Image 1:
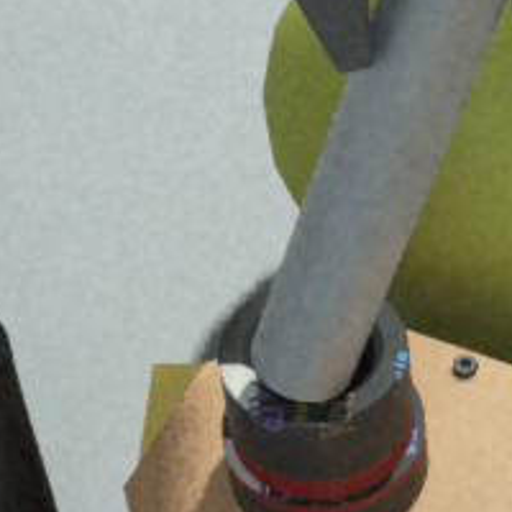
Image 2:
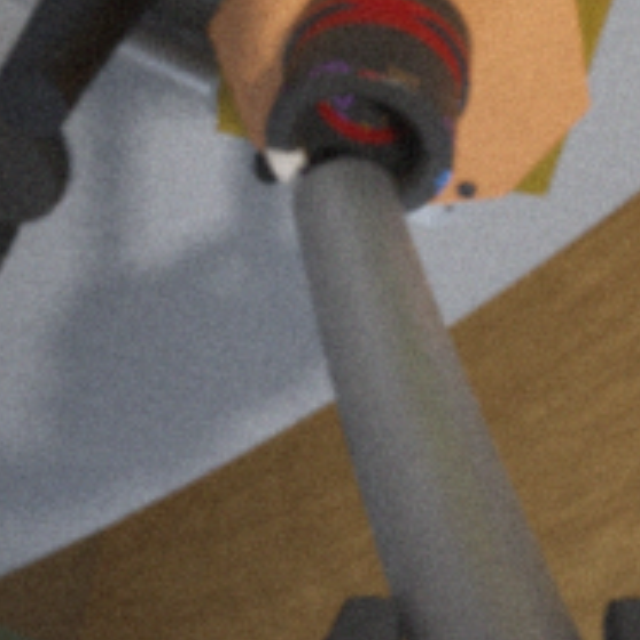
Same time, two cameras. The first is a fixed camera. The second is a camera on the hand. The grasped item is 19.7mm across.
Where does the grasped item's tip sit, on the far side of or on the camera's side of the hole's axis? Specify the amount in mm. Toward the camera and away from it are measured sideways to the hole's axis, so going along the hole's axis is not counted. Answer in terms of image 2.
Far side, 7.7 mm

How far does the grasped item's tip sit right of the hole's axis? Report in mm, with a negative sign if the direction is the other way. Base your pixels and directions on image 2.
-0.6

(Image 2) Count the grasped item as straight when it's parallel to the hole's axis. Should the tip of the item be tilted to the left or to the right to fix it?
The tip should be tilted to the right.

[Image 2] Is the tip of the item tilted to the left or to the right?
The tip is tilted to the left.

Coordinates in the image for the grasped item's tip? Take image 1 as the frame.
[301, 361]

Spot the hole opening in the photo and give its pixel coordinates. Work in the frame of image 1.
[312, 348]

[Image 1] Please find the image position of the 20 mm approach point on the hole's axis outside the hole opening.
[303, 281]

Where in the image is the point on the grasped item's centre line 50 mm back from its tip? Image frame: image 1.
[372, 177]

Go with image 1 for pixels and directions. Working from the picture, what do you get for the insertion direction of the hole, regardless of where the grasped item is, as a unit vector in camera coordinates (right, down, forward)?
[0.09, 0.62, 0.78]

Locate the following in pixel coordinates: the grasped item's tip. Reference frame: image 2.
[343, 199]

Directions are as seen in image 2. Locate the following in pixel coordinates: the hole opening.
[357, 152]

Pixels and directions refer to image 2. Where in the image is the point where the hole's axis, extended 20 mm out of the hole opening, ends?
[340, 225]

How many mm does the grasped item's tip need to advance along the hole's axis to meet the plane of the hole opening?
5.7 mm

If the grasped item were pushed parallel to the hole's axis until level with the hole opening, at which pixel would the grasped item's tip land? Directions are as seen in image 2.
[347, 180]

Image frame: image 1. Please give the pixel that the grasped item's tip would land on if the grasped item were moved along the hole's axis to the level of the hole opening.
[304, 380]

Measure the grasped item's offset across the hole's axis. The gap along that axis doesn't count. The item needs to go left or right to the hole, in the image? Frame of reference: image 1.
Right

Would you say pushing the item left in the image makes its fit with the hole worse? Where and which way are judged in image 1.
Yes
